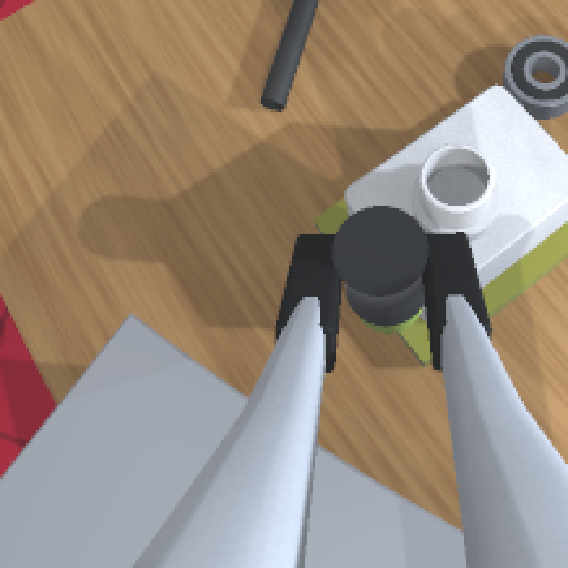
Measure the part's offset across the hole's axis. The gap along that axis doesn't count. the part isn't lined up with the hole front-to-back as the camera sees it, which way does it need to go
back, away from the camera
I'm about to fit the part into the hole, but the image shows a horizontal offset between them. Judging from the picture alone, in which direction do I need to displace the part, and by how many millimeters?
Right, 14 mm.
